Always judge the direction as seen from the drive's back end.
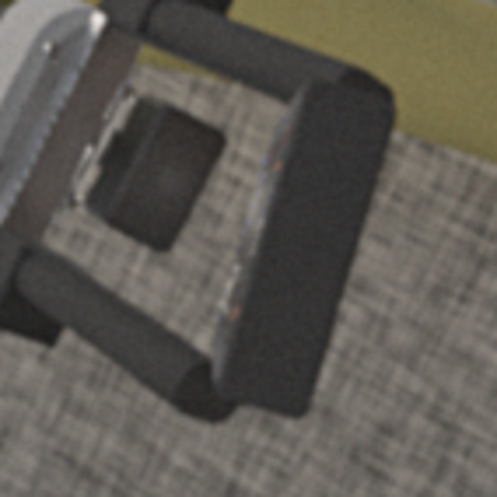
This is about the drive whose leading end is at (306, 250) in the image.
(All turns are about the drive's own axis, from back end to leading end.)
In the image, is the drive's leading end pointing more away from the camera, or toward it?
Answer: Toward
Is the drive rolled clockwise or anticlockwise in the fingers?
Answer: Clockwise
